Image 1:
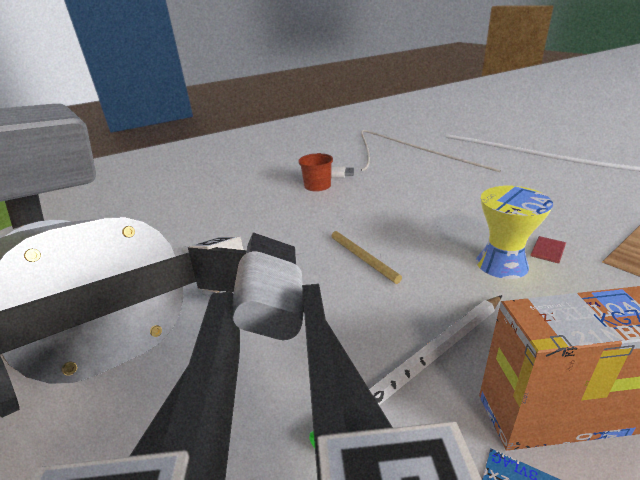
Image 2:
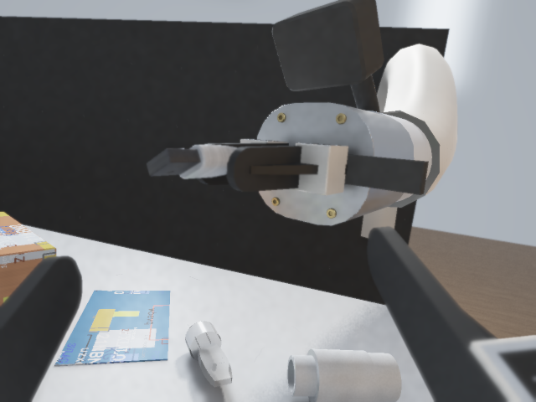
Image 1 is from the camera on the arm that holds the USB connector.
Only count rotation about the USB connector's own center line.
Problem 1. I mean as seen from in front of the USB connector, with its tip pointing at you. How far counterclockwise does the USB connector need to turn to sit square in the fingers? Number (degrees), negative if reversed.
-27
